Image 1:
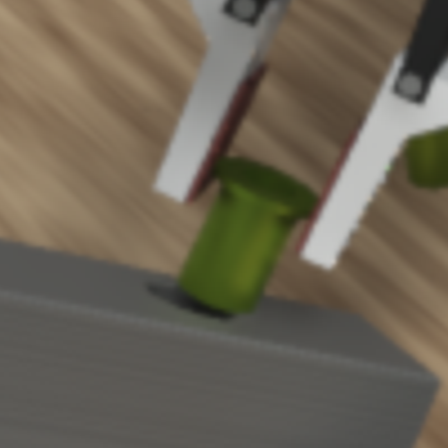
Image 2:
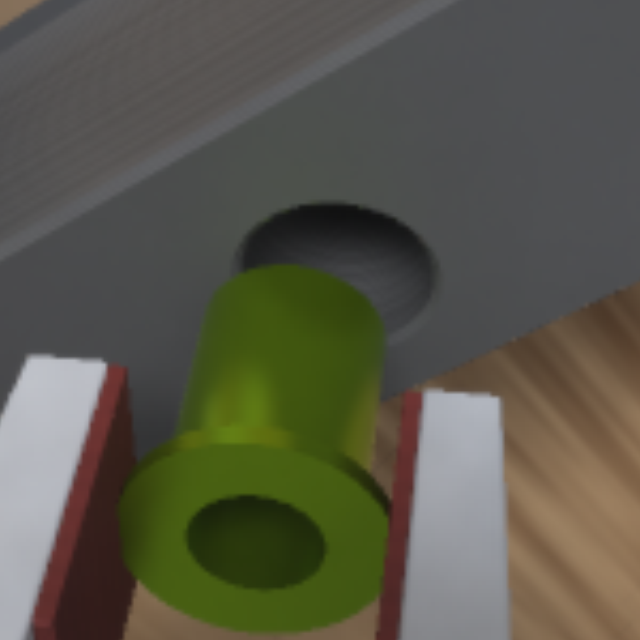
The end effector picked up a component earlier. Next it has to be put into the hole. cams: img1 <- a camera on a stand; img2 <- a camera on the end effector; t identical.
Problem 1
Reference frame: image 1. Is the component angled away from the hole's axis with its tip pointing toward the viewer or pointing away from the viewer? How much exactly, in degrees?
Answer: 6 deg away
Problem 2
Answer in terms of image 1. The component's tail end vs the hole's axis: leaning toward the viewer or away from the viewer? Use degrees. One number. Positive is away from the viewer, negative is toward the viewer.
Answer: -6
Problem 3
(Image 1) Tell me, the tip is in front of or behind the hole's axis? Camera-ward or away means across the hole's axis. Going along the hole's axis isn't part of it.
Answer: behind
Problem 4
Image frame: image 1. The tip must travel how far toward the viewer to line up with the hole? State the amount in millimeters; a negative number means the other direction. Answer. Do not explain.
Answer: 5.2
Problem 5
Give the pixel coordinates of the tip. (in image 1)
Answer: (216, 292)
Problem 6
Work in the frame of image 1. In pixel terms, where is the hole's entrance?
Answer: (190, 299)
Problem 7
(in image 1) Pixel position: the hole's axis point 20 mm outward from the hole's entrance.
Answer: (228, 211)
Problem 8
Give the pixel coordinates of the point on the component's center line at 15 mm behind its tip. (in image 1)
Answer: (246, 230)
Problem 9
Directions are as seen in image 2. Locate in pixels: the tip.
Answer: (295, 337)
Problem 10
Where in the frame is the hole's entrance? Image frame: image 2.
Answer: (337, 281)
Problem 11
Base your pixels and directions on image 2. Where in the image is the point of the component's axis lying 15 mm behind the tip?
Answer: (274, 449)
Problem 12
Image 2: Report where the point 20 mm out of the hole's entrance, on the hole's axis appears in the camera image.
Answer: (324, 447)
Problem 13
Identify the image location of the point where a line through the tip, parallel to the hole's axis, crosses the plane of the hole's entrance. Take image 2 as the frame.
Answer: (296, 322)
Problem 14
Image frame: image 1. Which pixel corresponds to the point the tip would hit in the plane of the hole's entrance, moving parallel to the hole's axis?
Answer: (213, 301)
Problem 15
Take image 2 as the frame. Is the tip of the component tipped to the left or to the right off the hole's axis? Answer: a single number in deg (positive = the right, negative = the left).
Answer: 3
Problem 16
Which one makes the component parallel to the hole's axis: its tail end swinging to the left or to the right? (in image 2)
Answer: right
